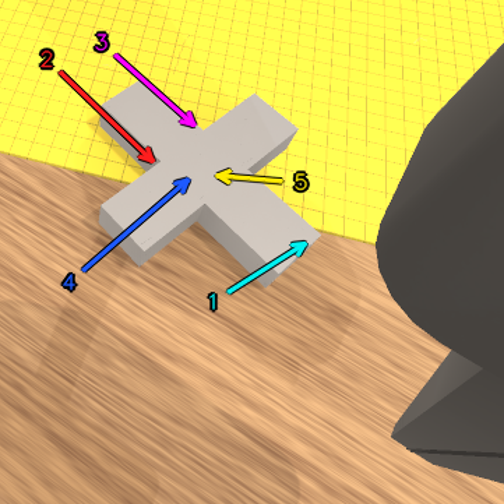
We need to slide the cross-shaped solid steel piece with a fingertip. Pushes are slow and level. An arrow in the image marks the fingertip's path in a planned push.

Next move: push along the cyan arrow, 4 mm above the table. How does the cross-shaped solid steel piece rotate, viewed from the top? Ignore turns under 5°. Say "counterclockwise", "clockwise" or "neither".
counterclockwise
